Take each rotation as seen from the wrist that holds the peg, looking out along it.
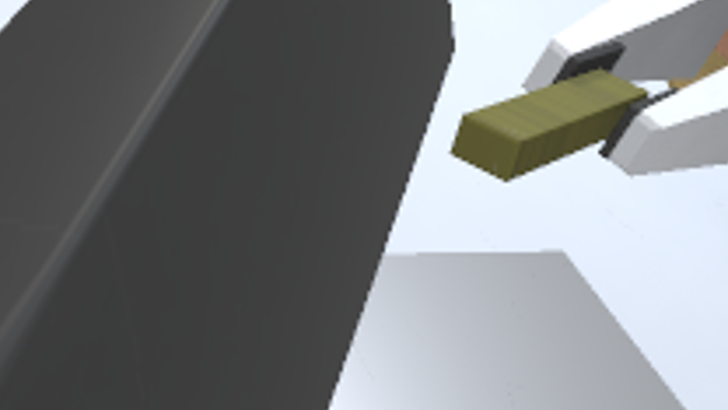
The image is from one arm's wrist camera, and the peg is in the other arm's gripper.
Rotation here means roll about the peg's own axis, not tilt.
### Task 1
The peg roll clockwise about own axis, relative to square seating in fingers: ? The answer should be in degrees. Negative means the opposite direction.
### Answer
14.8
